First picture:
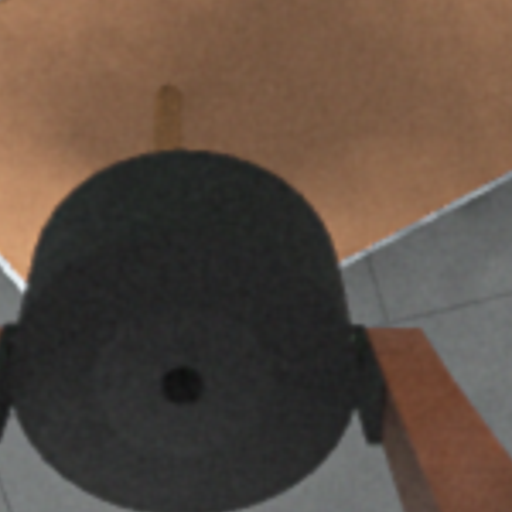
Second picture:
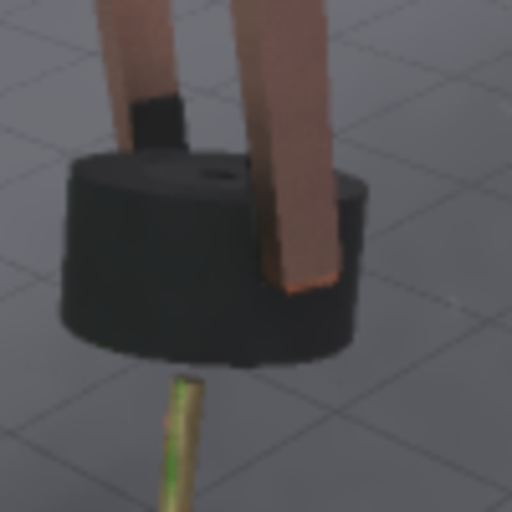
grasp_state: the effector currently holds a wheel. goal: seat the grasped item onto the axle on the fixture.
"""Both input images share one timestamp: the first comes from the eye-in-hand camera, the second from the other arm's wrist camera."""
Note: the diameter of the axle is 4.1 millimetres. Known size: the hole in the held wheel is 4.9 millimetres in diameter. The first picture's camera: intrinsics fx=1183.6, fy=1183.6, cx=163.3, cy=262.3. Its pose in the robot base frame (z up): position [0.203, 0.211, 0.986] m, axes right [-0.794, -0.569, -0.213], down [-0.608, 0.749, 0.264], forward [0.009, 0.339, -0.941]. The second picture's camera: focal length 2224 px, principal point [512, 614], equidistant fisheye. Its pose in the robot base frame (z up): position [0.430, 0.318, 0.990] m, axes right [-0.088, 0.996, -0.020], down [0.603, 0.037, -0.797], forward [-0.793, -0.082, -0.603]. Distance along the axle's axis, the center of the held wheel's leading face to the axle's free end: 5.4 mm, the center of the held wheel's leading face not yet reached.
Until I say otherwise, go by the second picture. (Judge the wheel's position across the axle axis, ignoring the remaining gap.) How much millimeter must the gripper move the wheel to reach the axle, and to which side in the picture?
1.5 mm to the left
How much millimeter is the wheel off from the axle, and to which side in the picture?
1.5 mm to the right
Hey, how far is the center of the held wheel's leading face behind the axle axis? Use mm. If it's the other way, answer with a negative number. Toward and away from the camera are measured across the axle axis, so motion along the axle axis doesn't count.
+3.3
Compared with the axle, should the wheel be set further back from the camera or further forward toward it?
Further forward
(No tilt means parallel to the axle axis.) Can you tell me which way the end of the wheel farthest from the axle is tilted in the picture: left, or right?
Left
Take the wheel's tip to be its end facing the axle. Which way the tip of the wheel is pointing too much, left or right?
It points too much to the right.
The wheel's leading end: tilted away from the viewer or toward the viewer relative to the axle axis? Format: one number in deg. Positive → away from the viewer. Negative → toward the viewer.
+1
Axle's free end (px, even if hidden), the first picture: [164, 241]
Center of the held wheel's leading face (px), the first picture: [184, 286]
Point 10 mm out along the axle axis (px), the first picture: [163, 288]
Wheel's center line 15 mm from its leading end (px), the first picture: [183, 361]
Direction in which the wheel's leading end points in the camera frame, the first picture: [0.02, -0.51, 0.86]
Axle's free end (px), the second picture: [188, 379]
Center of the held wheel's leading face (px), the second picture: [206, 331]
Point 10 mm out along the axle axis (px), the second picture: [197, 298]
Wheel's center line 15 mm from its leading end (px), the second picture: [215, 210]
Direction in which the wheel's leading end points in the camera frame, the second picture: [-0.11, 0.93, 0.34]
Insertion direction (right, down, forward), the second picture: [-0.14, 0.94, 0.32]
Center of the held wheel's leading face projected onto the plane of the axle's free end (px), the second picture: [201, 374]
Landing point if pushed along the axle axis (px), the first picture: [184, 260]
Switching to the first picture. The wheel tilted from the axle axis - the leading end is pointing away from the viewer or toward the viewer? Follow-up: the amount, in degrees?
Away, 2 degrees
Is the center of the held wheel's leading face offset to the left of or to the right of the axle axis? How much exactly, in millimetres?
Right, 2.4 mm
